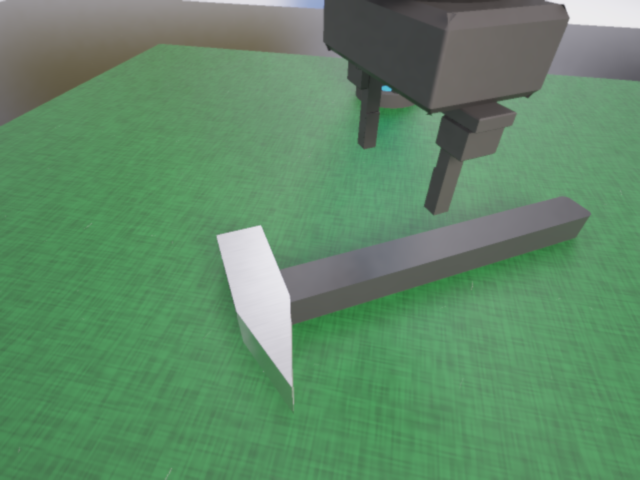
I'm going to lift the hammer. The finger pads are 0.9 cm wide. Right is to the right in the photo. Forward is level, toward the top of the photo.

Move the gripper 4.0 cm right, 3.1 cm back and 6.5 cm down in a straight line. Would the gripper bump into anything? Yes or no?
Yes
